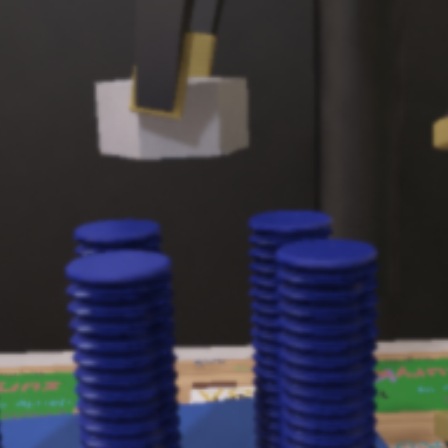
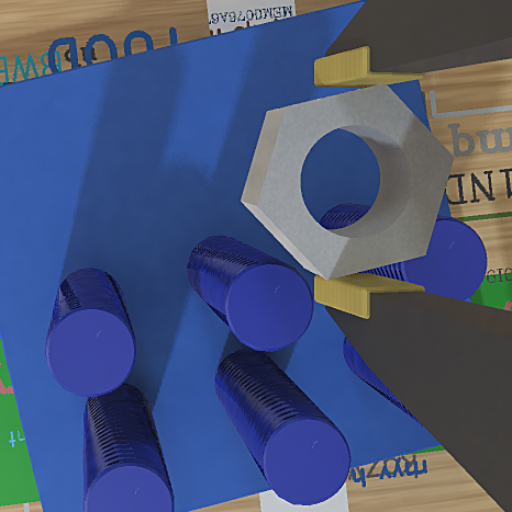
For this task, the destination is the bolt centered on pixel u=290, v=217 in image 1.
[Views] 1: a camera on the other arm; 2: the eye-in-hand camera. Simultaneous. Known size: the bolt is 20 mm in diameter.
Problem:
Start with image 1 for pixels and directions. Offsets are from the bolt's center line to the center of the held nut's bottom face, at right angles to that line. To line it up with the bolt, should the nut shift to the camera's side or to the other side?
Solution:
the camera's side
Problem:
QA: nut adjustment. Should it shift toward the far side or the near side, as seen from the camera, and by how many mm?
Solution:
Near side, 21.4 mm
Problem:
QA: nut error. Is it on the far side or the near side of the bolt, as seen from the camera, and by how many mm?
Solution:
Far side, 21.4 mm
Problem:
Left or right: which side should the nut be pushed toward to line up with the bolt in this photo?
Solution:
right
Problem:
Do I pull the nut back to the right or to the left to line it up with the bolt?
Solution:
right
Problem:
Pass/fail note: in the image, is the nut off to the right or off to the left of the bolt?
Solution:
Off to the left
